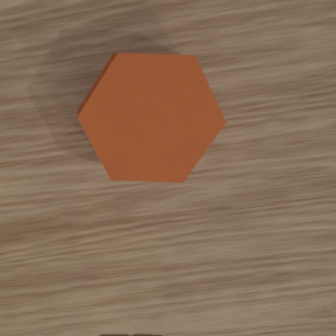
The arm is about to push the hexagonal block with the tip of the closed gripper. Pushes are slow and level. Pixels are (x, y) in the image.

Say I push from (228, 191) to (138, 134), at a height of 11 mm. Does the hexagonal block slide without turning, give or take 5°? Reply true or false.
false

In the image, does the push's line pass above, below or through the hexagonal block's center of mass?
Below it

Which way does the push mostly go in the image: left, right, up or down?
left
